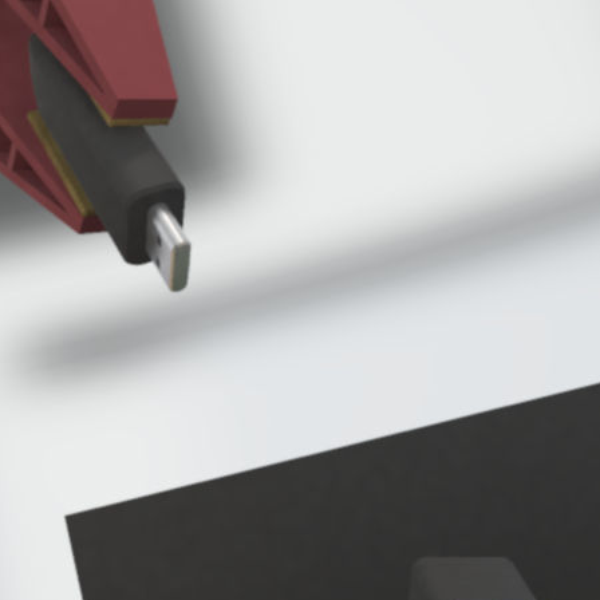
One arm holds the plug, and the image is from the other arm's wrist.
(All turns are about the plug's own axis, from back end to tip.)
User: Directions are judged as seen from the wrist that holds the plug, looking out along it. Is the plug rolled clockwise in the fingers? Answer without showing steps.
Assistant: yes
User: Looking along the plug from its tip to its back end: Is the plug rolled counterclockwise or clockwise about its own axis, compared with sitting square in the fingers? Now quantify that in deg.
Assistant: counterclockwise, 15°
